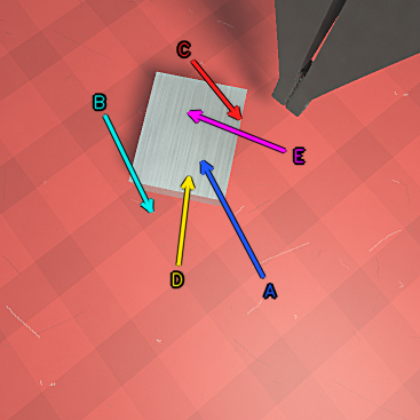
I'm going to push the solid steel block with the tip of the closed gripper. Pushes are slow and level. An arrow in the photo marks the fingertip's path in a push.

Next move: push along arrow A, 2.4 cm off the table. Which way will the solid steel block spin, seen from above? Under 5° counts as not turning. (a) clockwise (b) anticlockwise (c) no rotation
c
